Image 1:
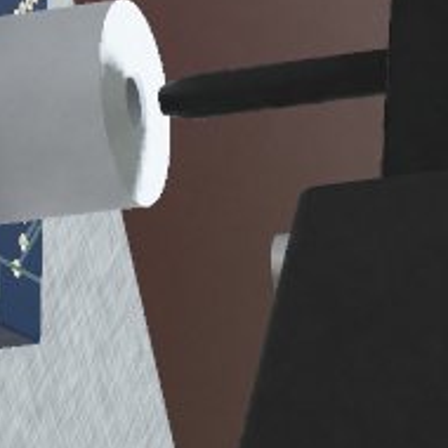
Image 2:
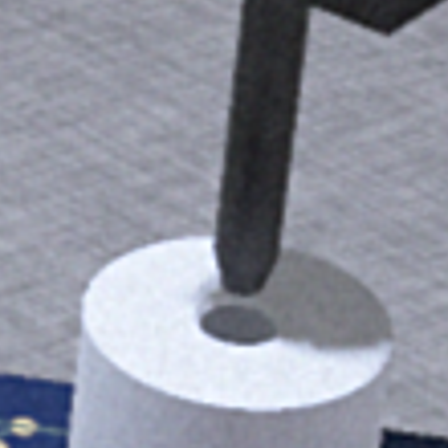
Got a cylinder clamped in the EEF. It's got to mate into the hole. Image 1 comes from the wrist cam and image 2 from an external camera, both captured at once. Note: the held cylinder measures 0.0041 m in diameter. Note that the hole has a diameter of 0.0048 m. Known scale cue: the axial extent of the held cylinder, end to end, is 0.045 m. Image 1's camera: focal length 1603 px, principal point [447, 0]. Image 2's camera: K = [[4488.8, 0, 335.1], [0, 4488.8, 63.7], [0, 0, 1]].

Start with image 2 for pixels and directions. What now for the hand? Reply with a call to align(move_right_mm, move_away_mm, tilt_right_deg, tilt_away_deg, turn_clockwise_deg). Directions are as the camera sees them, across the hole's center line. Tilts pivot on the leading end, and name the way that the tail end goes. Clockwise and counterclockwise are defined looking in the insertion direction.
align(0.1, -0.2, 0, 0, 0)

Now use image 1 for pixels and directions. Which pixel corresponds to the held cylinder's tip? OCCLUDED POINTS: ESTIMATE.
[162, 101]

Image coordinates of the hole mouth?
[136, 101]

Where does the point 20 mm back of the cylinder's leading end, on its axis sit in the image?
[378, 72]

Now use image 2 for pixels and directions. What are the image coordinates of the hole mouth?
[239, 320]

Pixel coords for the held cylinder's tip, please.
[242, 284]

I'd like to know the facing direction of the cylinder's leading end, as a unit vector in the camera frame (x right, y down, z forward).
[-0.11, 0.87, 0.49]

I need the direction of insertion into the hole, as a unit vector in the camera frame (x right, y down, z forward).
[-0.11, 0.87, 0.49]

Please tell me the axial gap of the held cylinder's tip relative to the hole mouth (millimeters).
2 mm

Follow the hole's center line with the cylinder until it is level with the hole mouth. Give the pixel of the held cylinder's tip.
[237, 318]

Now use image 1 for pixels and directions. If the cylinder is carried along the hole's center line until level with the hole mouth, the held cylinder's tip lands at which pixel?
[137, 104]
